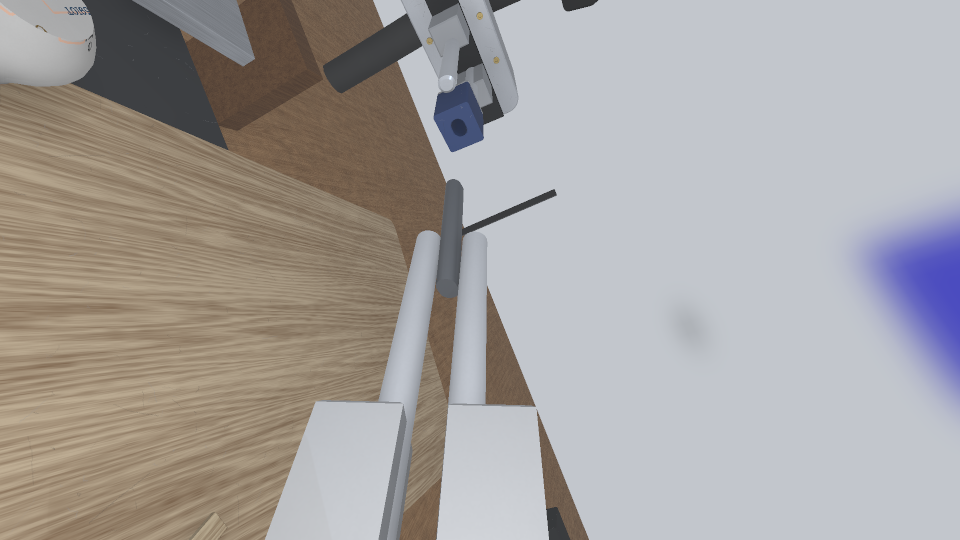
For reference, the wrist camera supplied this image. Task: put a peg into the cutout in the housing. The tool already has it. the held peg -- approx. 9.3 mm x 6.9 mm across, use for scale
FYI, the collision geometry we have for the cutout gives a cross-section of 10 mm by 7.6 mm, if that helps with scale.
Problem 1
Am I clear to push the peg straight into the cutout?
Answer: Yes. It's lined up and straight, so push it straight in.

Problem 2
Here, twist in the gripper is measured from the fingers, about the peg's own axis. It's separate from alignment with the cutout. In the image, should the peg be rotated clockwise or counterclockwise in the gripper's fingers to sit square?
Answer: clockwise

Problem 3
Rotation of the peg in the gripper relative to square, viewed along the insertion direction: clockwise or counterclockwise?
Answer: Counterclockwise

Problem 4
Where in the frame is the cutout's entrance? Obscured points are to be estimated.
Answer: [459, 128]

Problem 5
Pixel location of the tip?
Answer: [454, 188]

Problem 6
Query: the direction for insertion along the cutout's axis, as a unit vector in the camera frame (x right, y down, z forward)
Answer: [-0.01, -0.69, 0.72]

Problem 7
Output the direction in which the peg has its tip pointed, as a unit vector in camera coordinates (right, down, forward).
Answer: [-0.01, -0.69, 0.72]

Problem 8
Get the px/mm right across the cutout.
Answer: 1.8

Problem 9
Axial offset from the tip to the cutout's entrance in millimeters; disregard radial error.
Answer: 60 mm

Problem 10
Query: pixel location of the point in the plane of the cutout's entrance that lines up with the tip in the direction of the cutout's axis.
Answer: [459, 128]

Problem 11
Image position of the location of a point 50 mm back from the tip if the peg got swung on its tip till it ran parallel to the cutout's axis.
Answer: [449, 265]
